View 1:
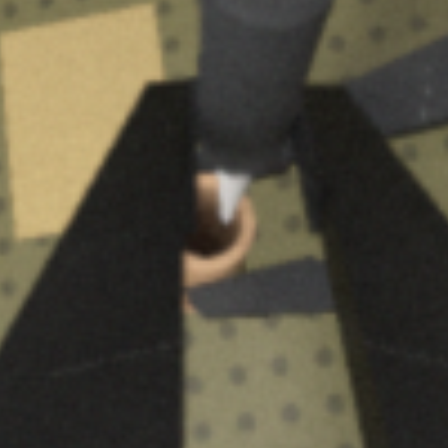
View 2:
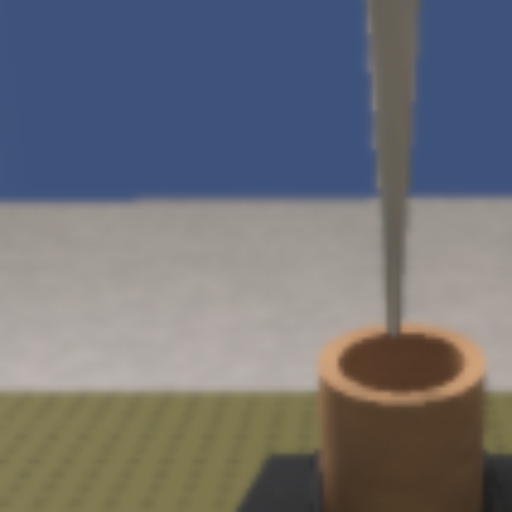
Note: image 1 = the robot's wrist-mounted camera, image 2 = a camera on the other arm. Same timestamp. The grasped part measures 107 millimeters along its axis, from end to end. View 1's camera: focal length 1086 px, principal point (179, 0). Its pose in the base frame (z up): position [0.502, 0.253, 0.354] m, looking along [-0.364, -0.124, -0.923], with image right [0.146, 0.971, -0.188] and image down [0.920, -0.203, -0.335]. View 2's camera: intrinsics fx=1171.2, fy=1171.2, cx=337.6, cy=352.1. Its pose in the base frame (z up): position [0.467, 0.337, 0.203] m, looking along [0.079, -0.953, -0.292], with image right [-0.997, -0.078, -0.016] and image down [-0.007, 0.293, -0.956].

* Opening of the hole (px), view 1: (206, 221)
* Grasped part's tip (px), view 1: (226, 217)
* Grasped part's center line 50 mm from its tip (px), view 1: (239, 142)
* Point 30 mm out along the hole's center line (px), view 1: (210, 185)
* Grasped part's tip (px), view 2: (394, 331)
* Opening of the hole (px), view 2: (401, 361)
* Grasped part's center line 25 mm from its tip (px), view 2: (393, 65)
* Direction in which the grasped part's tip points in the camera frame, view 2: [0.03, 0.89, 0.46]
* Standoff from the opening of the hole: 4.9 mm
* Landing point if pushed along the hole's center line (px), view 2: (394, 377)
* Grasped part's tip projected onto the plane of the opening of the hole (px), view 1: (225, 222)

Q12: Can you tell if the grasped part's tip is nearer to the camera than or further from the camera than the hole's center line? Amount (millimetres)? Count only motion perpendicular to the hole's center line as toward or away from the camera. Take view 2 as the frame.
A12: Nearer, 3.3 mm

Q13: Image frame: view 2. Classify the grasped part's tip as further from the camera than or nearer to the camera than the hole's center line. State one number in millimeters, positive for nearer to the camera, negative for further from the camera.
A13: 3.3

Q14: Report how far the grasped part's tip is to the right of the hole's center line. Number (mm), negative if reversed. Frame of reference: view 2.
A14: -0.7
